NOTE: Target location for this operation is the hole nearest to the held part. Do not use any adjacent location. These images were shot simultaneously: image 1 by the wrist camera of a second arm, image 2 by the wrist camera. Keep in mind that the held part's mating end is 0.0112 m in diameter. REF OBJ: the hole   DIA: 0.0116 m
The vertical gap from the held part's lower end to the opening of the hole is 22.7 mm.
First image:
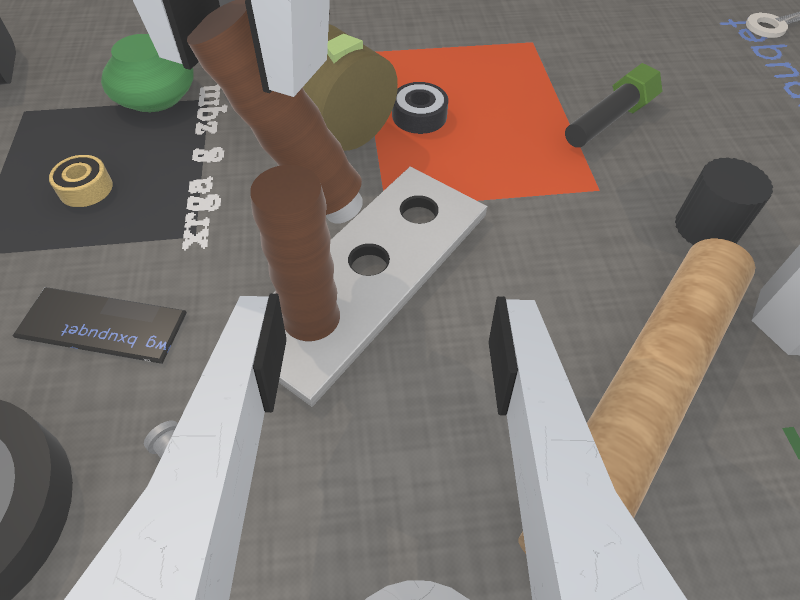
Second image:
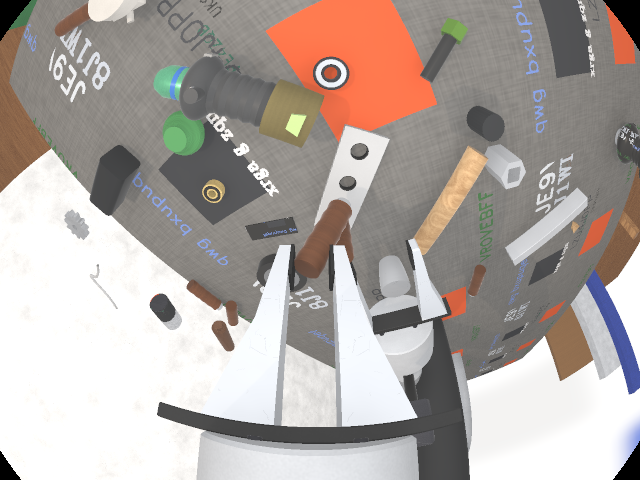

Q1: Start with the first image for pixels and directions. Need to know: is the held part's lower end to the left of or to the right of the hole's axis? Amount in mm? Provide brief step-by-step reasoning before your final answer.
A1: Tip at (345, 209), hole at (368, 259)
Gap along the axis ≈ 22.7 mm
Pushed straight in, it lands at (350, 261)
Its miss has a component of 18.9 px to the left
Scale that way ≈ 3.25 px/mm
Offset = 18.9 / 3.25 = 5.8 mm
So: 5.8 mm left
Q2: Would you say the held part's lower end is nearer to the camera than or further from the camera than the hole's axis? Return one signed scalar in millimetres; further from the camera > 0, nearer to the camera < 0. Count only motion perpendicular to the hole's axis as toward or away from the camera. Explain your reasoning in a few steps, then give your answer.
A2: The first image: tip at (345, 209), hole at (368, 259)
The second image: tip at (343, 203), hole at (347, 183)
Let g be the gap along the axis, d the offset away from the first image's camera, and s the offset to the right in the first image
s ≈ -5.8 mm
In the first image it looks 14.1 mm out along the axis: 0.63 g + 0.77 d + 0.02 s = 14.1
In the second image it looks 12.9 mm out along the axis: 0.51 g - 0.84 d - 0.21 s = 12.9
Solving: g = 22.7 mm, d = -0.1 mm
So: -0.1
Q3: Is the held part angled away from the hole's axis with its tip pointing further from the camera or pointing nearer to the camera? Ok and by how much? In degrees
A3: 7° nearer
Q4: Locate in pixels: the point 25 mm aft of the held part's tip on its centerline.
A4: (297, 139)
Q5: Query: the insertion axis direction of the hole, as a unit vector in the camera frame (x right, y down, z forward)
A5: [-0.01, 0.58, 0.82]
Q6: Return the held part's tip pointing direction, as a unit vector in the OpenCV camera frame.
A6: [0.40, 0.58, 0.71]
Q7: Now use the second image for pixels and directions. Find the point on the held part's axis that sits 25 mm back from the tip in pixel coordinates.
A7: (329, 228)
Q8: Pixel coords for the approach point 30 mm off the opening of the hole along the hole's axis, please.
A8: (352, 206)
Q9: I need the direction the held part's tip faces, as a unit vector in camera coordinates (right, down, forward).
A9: [0.41, -0.71, 0.57]
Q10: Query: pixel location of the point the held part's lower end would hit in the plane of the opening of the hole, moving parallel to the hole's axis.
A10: (340, 186)
